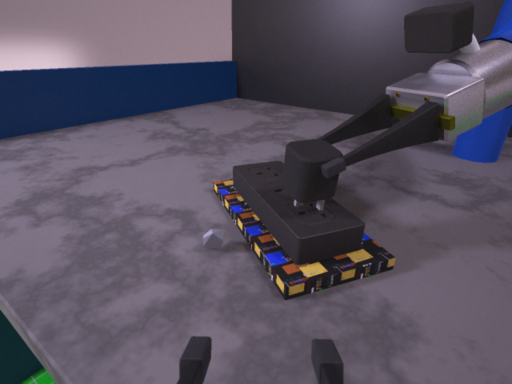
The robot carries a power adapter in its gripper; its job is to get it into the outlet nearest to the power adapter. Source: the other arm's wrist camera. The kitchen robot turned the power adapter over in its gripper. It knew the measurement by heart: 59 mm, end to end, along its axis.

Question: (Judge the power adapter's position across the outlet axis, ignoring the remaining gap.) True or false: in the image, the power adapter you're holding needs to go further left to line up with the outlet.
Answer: False
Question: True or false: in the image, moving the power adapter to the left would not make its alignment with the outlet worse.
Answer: False
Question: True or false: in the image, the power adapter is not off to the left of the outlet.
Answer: False
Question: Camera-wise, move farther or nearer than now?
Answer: Nearer
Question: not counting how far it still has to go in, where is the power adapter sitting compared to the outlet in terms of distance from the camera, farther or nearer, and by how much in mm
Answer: farther, 4.2 mm
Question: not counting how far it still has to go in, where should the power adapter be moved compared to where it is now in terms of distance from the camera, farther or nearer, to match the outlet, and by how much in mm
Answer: nearer, 4.2 mm
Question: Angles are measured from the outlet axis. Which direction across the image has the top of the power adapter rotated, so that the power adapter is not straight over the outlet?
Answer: Right
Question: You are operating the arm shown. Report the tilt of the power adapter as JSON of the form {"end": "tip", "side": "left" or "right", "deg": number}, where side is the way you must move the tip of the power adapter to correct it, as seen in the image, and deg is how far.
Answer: {"end": "tip", "side": "right", "deg": 3}
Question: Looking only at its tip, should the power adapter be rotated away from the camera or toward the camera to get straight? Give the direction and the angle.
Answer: Toward the camera, 6°
